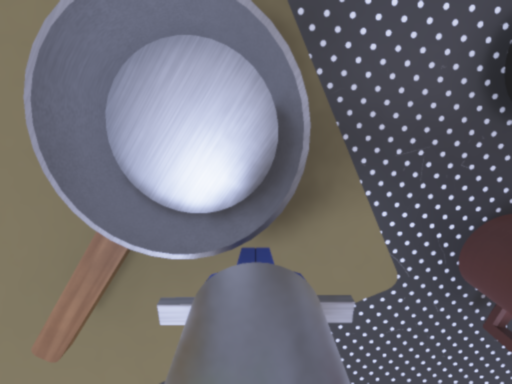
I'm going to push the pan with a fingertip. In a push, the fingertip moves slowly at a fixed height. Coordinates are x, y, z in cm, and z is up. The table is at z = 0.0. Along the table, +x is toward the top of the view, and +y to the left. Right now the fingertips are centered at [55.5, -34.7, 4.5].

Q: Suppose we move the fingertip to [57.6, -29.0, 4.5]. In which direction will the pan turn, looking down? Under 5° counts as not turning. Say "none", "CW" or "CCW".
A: CW

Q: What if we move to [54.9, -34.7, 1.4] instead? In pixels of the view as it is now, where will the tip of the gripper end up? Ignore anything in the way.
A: [255, 242]

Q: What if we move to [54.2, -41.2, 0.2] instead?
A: [328, 242]

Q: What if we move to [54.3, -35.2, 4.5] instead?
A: [263, 271]

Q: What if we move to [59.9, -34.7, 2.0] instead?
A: [255, 185]

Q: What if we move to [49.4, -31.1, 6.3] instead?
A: [204, 349]

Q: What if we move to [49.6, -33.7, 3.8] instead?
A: [243, 317]

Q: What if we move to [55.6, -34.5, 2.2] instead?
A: [253, 240]

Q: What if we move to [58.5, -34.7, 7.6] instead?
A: [255, 240]
